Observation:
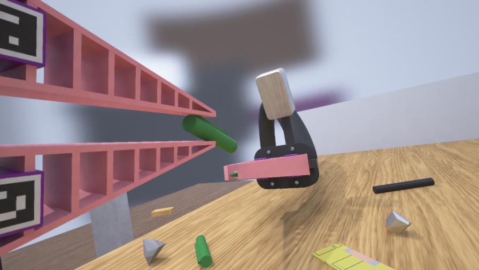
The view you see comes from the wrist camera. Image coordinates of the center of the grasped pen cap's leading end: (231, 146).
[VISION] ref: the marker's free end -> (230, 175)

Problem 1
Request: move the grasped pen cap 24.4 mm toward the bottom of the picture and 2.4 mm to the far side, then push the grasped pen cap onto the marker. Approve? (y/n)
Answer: No. Tilt the grasped pen cap's rear end 13 degrees toward the bottom of the picture, pivoting on its leading end. Then make that move, and slide it straight on.
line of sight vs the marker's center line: 31 degrees
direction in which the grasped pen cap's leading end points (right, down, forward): [0.45, 0.31, 0.84]
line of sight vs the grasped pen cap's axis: 33 degrees
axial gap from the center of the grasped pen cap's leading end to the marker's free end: 1.4 mm
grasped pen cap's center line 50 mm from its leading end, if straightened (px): (193, 143)
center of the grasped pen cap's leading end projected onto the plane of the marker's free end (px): (232, 146)
